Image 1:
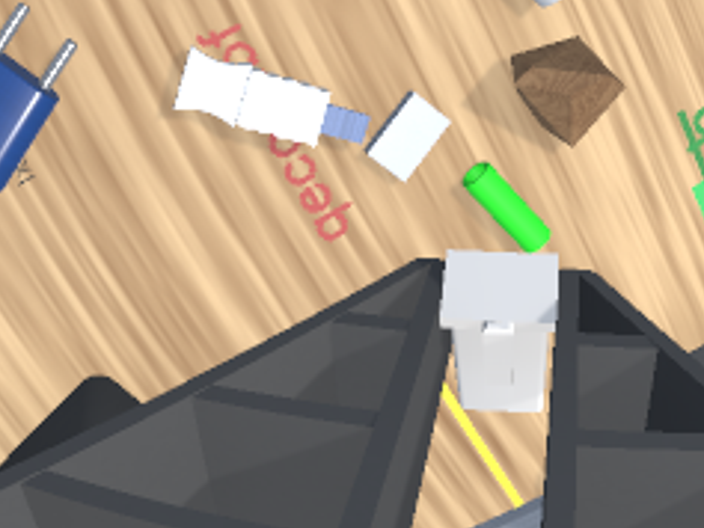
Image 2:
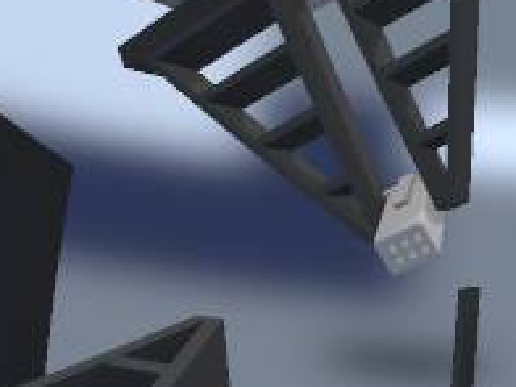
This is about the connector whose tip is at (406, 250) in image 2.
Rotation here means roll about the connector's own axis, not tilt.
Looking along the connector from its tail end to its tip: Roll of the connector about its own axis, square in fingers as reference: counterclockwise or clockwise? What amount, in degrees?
2° counterclockwise
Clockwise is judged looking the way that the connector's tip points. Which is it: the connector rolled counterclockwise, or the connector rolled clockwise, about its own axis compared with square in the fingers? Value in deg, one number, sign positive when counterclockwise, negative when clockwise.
2
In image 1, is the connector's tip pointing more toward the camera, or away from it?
away
